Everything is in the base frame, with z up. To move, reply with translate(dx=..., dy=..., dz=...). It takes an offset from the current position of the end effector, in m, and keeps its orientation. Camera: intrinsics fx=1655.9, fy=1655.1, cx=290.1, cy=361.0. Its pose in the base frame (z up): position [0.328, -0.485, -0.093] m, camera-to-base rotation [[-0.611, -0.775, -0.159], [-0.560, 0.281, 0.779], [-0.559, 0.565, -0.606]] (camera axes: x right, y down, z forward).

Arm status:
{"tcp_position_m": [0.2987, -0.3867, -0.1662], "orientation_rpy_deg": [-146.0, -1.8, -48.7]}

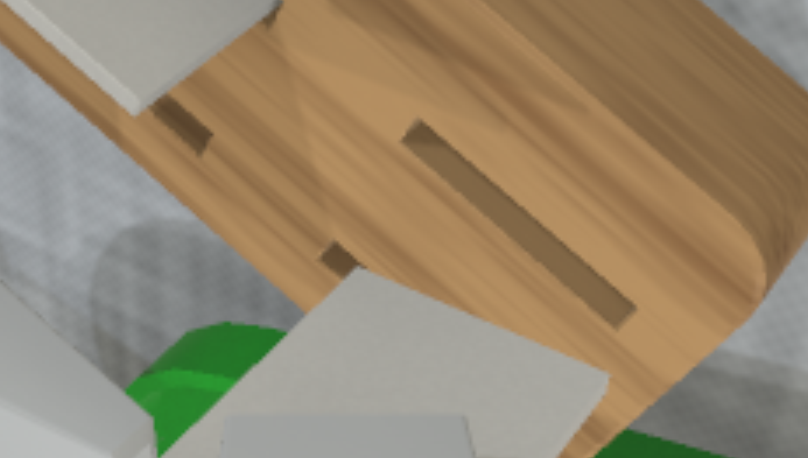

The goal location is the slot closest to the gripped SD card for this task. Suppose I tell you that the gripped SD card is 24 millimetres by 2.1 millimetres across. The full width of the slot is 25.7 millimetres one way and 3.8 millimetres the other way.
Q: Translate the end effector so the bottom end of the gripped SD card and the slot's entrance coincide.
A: translate(dx=0.0035, dy=0.0010, dz=-0.0121)
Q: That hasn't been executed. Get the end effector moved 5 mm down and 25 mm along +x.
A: translate(dx=0.0250, dy=0.0000, dz=-0.0050)
